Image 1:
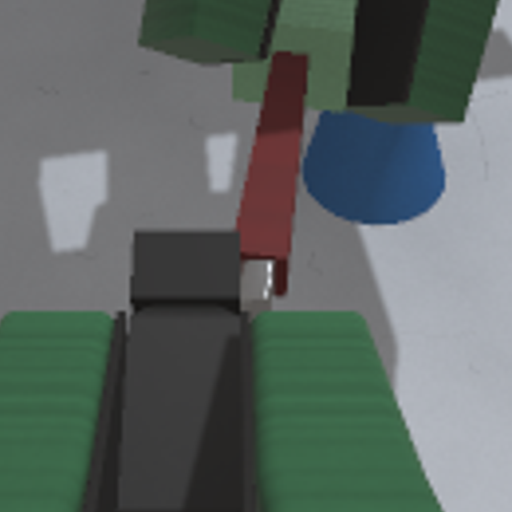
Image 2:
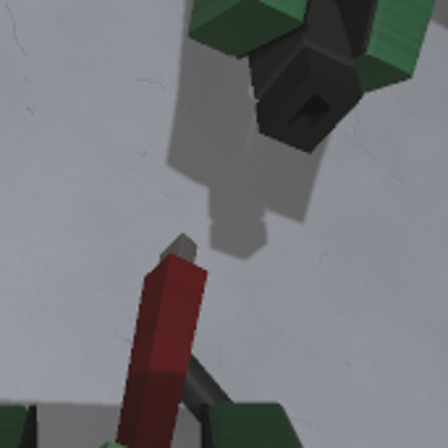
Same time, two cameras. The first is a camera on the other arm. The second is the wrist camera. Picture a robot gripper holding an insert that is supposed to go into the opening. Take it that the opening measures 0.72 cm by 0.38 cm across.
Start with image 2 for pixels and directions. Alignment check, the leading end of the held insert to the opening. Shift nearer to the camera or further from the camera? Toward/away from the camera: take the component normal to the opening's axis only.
nearer
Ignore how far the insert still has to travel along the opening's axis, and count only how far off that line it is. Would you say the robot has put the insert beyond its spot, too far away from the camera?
Yes
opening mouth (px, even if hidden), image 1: (188, 264)
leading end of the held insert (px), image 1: (252, 314)
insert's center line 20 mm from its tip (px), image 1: (275, 166)
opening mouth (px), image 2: (310, 115)
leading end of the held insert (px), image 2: (180, 247)
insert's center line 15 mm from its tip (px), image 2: (164, 332)
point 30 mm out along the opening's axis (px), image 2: (347, 291)
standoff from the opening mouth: 7 mm
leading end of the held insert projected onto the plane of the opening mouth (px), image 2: (179, 211)
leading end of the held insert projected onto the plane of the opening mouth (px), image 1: (253, 379)
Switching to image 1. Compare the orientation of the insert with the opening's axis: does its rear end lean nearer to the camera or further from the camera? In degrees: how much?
6° further
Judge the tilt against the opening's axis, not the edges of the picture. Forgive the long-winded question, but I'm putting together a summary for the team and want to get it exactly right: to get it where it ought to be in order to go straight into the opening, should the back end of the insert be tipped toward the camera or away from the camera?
Toward
